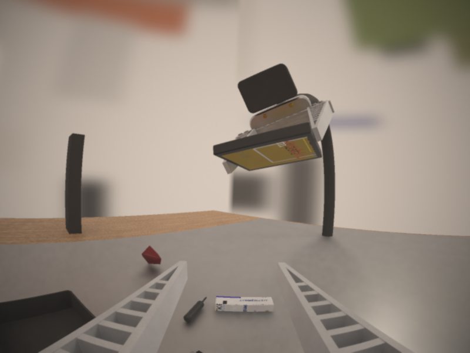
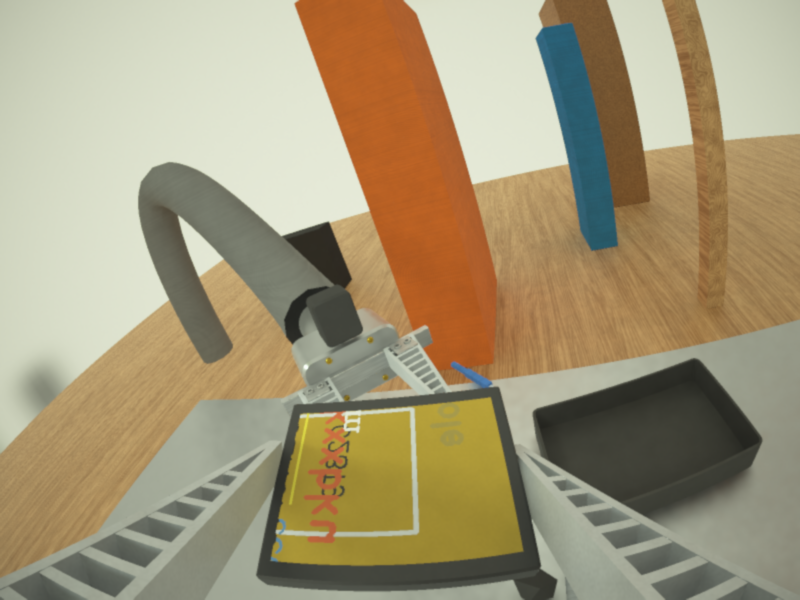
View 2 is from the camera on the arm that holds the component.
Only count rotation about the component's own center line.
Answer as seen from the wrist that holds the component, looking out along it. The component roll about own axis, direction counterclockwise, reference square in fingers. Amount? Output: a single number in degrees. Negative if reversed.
8.5

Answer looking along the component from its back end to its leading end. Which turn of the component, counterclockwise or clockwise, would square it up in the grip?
clockwise

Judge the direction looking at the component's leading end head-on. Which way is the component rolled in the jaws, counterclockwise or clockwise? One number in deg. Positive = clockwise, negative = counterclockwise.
8.5
